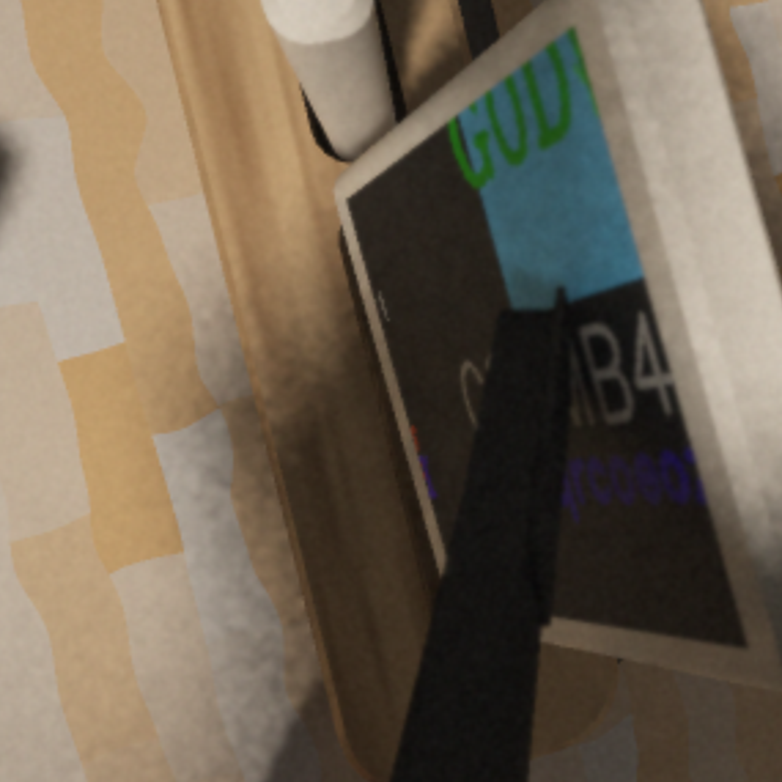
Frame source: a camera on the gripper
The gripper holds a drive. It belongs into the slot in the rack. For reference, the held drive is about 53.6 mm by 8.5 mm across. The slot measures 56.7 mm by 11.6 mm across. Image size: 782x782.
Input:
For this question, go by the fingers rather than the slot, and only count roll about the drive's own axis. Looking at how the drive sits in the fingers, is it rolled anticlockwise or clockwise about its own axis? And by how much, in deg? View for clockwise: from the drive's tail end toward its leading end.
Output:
anticlockwise, 18 degrees
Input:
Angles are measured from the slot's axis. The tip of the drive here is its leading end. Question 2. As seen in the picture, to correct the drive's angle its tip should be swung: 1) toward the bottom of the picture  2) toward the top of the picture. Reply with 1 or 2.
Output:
2
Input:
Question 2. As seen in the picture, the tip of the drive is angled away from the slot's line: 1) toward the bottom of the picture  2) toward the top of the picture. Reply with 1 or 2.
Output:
1
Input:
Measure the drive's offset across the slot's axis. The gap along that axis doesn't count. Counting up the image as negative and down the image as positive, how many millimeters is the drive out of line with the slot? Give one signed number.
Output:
-4.1 mm
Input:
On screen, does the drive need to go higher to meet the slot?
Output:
No
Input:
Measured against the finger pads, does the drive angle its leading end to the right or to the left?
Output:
left
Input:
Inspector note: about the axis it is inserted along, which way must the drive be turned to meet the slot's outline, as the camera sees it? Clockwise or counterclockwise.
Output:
clockwise
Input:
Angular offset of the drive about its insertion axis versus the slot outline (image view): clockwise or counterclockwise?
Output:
counterclockwise
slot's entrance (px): [433, 425]
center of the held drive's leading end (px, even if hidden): [423, 393]
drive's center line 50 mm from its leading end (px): [625, 344]
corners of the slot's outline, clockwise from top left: [329, 208], [425, 187], [535, 638], [441, 665]
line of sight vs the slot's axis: 3 degrees
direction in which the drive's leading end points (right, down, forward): [-0.51, 0.14, 0.85]
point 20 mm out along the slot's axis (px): [433, 436]
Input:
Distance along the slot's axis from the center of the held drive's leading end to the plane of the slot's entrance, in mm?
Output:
Can't tell exactly when looking along the axis: roughly 0 to 16 mm. A look from the side would help.
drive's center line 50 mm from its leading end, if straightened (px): [416, 414]
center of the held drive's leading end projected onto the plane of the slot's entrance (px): [424, 391]
